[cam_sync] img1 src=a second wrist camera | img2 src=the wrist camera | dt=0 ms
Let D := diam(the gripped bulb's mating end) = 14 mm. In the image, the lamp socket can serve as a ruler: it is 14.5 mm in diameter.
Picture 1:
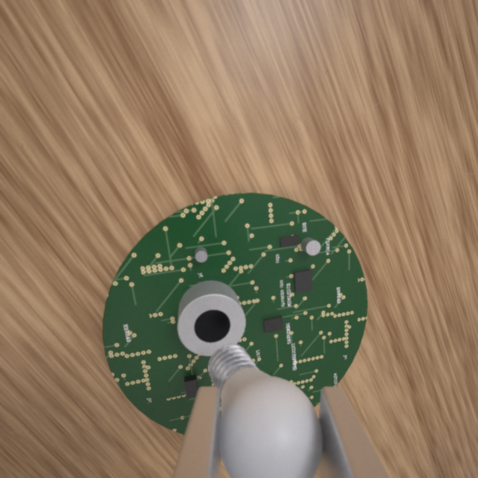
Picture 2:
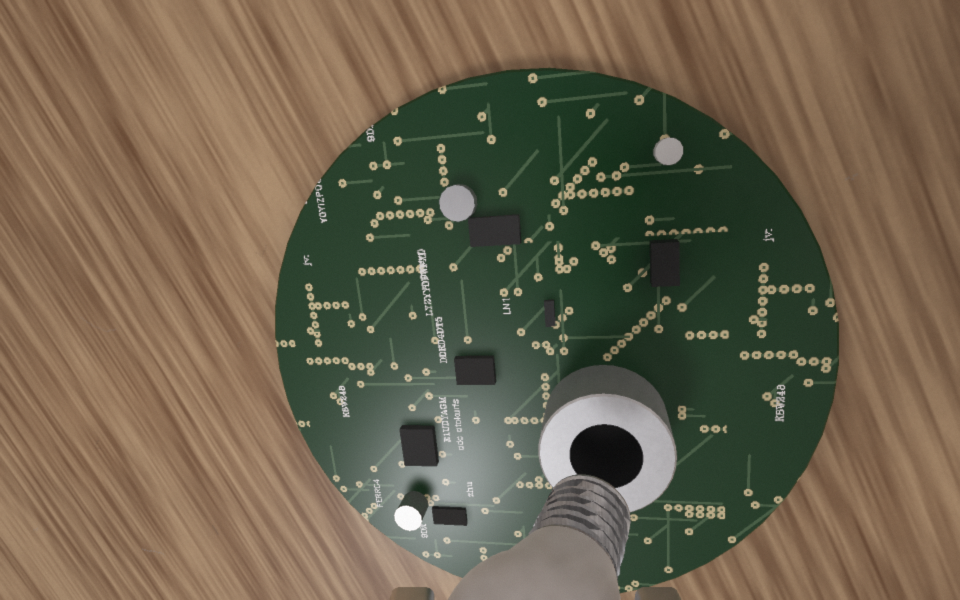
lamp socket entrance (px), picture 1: (212, 326)
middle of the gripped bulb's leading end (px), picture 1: (227, 362)
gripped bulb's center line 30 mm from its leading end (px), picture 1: (270, 435)
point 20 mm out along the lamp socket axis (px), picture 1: (217, 357)
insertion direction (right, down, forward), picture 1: [-0.19, -0.22, 0.96]
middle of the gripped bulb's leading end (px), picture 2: (589, 509)
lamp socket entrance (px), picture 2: (605, 456)
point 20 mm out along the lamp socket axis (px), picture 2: (607, 521)
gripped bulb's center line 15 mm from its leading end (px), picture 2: (565, 573)
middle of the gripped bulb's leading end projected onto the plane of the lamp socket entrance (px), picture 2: (590, 446)
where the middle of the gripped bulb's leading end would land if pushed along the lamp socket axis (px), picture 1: (220, 330)
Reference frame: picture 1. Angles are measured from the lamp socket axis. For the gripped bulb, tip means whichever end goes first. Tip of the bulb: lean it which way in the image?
Right
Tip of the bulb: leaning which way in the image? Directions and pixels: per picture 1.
Left
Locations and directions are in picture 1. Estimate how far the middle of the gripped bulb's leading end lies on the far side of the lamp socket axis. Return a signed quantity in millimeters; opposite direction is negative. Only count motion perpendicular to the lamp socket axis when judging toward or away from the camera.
2.4
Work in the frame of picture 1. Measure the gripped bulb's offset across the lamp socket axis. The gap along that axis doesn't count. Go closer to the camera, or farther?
Closer.
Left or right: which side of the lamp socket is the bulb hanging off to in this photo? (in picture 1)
right
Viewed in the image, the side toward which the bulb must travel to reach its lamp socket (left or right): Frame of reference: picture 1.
Left
